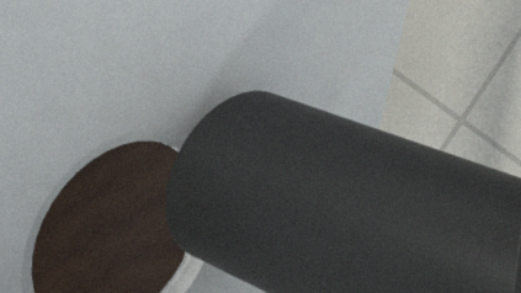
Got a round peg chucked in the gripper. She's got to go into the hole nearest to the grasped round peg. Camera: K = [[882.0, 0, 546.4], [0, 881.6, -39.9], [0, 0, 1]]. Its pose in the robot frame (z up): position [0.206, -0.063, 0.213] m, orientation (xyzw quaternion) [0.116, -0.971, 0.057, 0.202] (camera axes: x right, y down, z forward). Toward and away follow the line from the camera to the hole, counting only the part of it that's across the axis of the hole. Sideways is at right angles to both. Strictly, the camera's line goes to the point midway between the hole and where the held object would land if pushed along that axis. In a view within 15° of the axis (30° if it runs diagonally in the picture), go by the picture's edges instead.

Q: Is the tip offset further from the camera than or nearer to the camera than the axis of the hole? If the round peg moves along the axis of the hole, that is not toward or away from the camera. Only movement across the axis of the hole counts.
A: Further
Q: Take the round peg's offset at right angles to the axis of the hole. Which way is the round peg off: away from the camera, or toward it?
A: away
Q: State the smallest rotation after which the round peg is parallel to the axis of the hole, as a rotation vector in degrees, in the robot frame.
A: [3, 1, 2]
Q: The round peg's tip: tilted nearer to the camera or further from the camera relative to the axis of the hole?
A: Nearer
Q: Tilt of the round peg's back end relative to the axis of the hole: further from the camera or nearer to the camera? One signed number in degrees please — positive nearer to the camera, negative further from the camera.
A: -2
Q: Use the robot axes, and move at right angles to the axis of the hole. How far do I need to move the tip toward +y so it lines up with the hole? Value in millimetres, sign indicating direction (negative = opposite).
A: 10.3
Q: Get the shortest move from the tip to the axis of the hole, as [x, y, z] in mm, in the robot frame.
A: [11.2, 10.3, 8.8]
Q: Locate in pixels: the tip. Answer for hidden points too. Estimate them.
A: (238, 173)
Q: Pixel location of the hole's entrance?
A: (130, 237)
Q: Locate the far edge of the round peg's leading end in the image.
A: (288, 194)
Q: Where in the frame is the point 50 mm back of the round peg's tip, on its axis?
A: (502, 282)
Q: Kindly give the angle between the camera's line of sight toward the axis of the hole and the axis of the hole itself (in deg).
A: 42°
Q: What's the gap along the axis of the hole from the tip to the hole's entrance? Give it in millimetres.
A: 3.4 mm
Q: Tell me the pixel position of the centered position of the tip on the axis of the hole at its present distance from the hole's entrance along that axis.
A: (145, 243)
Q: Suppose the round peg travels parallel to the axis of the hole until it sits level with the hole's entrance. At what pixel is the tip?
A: (223, 169)
